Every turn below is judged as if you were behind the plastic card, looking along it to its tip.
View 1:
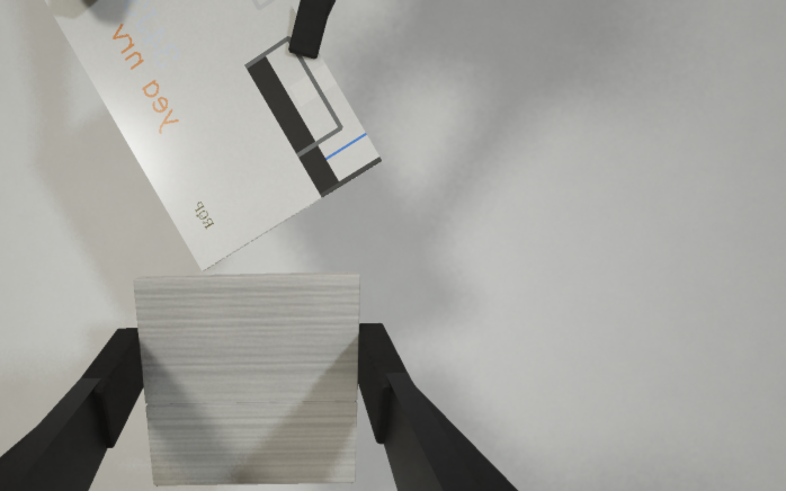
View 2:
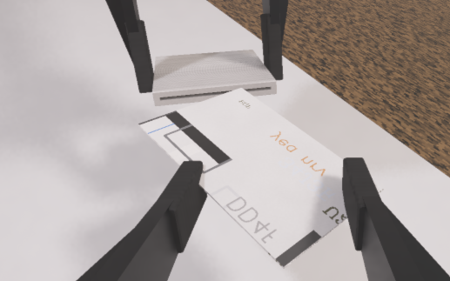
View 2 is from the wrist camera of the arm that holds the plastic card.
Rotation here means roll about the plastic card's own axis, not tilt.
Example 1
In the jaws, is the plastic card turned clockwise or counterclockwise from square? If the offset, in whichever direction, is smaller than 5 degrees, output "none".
Clockwise

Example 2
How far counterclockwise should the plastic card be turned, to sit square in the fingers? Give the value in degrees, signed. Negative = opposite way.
14
